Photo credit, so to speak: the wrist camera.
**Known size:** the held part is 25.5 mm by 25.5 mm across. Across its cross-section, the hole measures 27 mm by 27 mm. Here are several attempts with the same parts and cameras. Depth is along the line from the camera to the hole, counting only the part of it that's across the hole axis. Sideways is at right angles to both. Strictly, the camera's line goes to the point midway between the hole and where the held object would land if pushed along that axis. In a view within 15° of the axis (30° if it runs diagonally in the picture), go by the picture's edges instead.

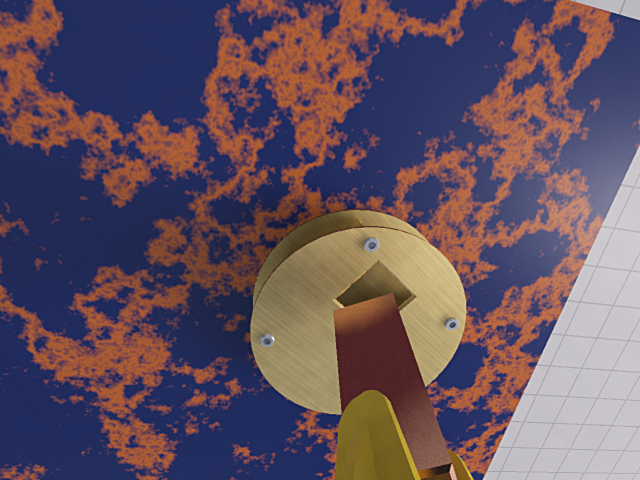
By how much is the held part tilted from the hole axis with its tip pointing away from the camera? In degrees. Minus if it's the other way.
-1
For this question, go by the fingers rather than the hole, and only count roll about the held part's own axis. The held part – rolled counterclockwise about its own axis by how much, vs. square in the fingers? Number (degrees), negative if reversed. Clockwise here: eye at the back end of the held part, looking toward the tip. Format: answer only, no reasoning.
-24
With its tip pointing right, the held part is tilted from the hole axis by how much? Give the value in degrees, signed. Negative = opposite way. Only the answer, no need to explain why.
7
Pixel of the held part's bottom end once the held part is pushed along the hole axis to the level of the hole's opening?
(360, 300)

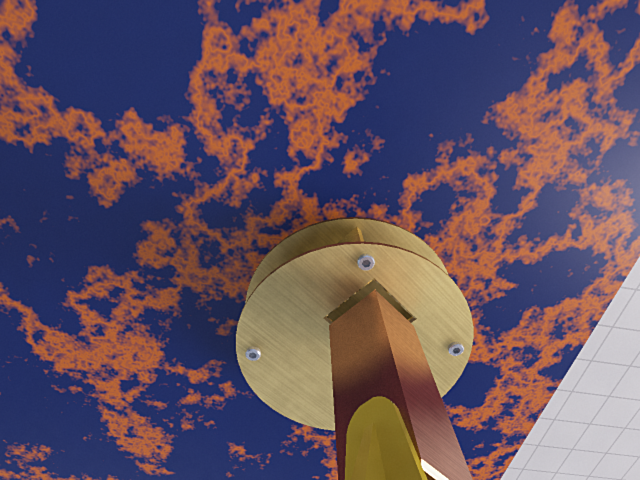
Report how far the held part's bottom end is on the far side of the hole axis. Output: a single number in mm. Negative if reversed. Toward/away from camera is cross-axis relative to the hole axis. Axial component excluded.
0.0
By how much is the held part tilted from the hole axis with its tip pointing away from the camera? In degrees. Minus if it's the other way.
0
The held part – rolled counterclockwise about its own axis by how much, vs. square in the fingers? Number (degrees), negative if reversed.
0
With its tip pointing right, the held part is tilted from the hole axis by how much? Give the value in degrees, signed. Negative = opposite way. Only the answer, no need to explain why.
0
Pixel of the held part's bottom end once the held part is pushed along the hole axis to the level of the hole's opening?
(369, 318)

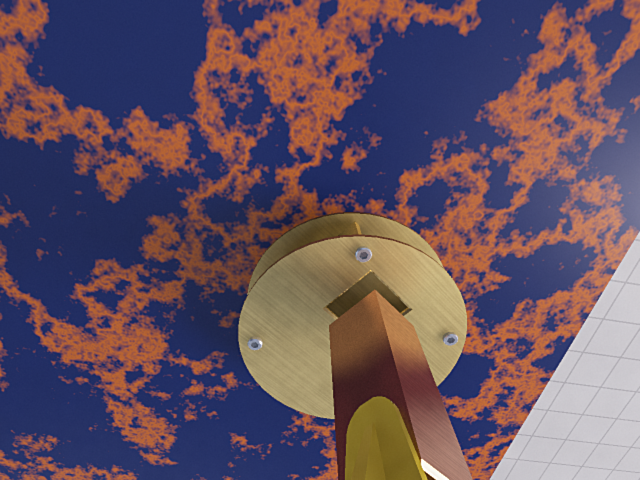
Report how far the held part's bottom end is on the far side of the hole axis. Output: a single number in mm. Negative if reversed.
0.0
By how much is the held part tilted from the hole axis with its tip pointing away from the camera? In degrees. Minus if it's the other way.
0
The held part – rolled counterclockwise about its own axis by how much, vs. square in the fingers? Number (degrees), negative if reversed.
0
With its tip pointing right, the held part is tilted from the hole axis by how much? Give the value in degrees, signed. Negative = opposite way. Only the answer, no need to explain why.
0
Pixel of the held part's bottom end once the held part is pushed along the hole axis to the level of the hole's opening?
(367, 309)

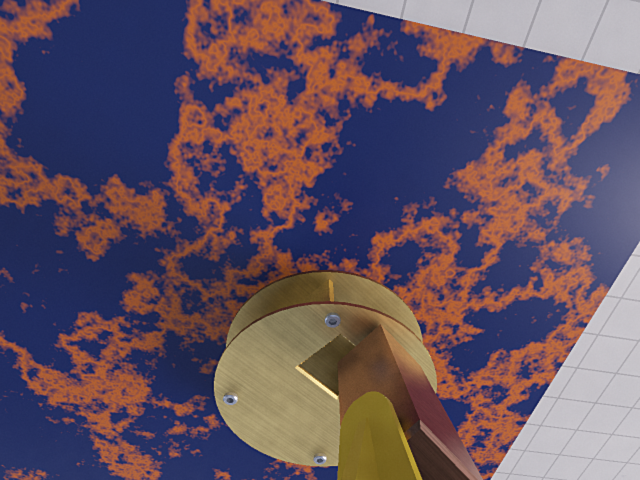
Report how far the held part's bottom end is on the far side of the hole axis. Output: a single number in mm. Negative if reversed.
-6.5
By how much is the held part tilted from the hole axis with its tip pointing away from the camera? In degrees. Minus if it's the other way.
20
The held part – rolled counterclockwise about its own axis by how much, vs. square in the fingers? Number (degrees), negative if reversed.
-2
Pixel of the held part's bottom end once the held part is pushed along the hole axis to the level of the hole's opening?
(376, 353)

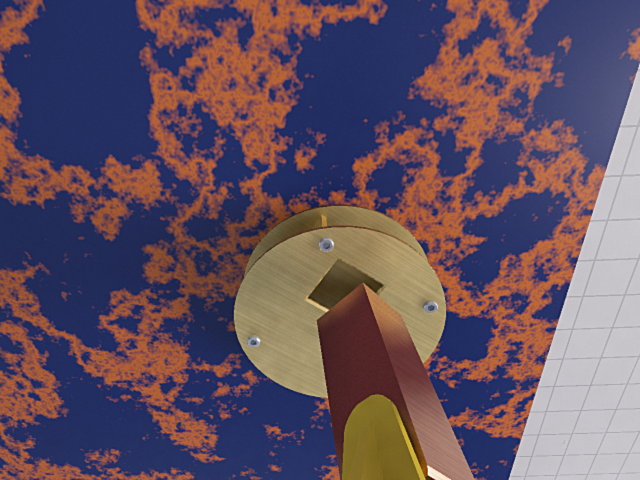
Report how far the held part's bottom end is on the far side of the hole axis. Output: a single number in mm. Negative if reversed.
-5.1
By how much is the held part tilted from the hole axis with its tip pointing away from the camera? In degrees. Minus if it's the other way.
-4
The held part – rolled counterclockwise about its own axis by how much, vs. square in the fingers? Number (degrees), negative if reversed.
0
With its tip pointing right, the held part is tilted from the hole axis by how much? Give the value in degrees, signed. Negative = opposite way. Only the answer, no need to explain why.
-5
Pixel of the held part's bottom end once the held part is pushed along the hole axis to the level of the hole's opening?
(353, 283)

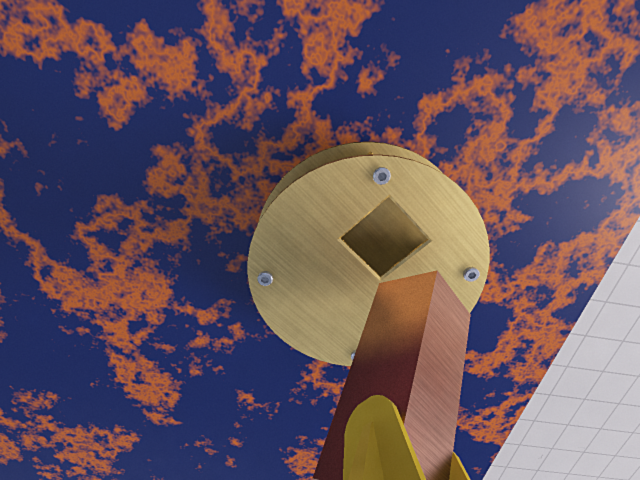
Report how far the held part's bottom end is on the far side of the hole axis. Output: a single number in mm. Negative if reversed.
18.2
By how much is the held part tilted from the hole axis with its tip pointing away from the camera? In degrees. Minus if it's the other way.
-10
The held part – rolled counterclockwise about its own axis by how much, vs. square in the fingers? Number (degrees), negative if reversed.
-6
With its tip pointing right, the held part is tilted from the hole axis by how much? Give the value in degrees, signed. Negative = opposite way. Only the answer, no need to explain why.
29
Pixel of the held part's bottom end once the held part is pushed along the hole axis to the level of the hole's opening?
(411, 268)

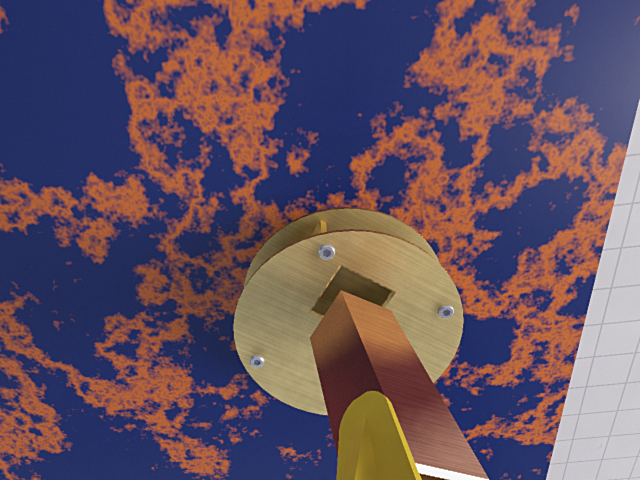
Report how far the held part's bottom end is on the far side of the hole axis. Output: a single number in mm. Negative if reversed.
1.3
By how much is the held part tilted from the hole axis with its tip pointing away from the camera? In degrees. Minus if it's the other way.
-2
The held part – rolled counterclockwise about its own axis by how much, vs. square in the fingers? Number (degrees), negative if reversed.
17
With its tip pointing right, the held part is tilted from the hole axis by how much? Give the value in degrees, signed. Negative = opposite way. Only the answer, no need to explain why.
-9
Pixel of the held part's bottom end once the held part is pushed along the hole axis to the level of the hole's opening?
(347, 305)

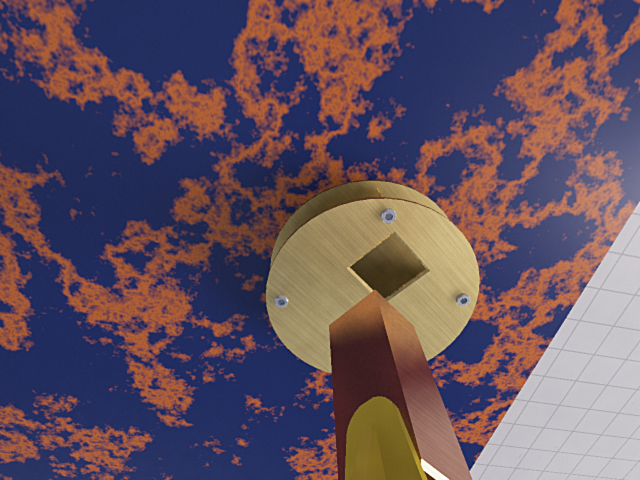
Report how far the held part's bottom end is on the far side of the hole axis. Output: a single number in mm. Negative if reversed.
5.2
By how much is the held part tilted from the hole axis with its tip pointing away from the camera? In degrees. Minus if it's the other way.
1
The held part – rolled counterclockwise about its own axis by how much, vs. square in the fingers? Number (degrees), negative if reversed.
0
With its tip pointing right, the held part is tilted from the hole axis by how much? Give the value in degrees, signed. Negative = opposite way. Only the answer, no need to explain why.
1
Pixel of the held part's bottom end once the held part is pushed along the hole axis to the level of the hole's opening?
(361, 286)
